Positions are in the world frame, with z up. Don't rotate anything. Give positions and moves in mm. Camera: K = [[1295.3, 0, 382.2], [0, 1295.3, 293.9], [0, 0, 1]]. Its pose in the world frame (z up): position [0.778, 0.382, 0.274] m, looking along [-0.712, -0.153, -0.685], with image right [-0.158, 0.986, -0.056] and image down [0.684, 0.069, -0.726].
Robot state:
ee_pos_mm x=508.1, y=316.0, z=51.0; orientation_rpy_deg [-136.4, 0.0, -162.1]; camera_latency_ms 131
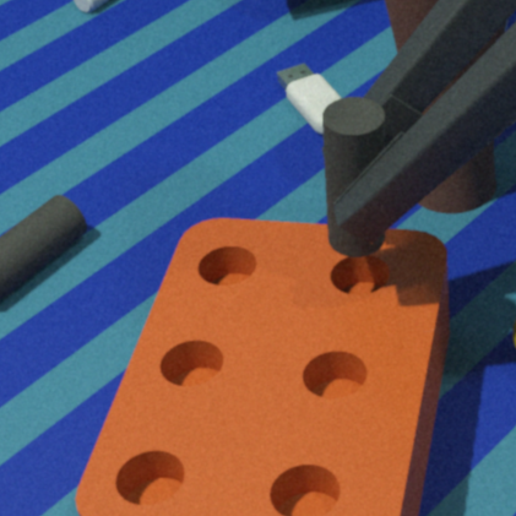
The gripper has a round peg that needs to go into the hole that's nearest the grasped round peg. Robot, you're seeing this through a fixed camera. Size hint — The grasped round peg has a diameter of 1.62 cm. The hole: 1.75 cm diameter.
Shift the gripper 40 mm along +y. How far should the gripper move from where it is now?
x=0.0, y=40.0, z=0.0

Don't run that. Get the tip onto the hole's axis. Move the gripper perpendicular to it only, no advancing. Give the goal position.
x=507.8, y=315.9, z=51.0
